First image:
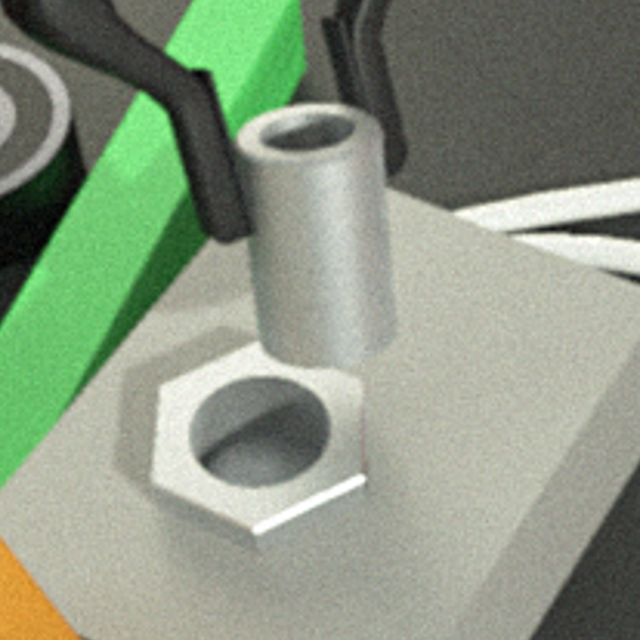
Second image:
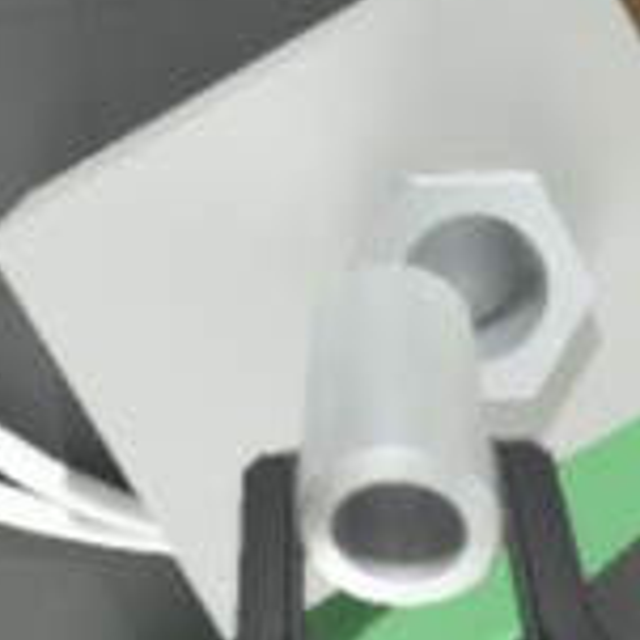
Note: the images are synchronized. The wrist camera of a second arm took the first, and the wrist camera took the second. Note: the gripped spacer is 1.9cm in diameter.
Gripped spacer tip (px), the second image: (391, 331)
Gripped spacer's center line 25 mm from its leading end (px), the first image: (310, 166)
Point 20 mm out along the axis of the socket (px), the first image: (245, 338)
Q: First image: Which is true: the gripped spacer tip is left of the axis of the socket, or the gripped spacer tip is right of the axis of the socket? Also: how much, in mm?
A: Right, 11.1 mm
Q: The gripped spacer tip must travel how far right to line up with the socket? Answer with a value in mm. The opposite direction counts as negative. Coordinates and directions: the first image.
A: -11.1
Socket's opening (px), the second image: (473, 289)
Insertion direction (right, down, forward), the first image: [0.05, 0.59, 0.81]
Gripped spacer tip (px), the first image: (328, 334)
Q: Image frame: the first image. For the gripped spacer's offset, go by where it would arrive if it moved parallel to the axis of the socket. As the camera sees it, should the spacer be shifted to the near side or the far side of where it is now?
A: the near side
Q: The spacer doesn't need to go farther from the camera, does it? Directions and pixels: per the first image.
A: No, it doesn't.
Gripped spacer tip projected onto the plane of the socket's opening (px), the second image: (376, 304)
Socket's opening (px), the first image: (259, 430)
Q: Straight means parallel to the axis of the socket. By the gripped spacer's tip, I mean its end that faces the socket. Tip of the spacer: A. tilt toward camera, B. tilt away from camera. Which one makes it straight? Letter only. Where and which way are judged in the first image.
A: B
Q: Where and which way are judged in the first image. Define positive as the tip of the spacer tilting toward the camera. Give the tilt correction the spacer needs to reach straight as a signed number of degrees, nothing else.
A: -21
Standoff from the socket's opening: 10.9 mm
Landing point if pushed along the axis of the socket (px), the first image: (333, 383)
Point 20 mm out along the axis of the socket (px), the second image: (521, 339)
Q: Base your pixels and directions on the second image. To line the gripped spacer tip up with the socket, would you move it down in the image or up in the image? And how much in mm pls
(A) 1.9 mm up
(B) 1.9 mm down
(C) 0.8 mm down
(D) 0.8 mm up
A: A
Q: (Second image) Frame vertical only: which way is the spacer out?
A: Toward the bottom
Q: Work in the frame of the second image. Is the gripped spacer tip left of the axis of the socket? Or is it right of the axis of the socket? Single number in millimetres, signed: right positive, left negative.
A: -12.8
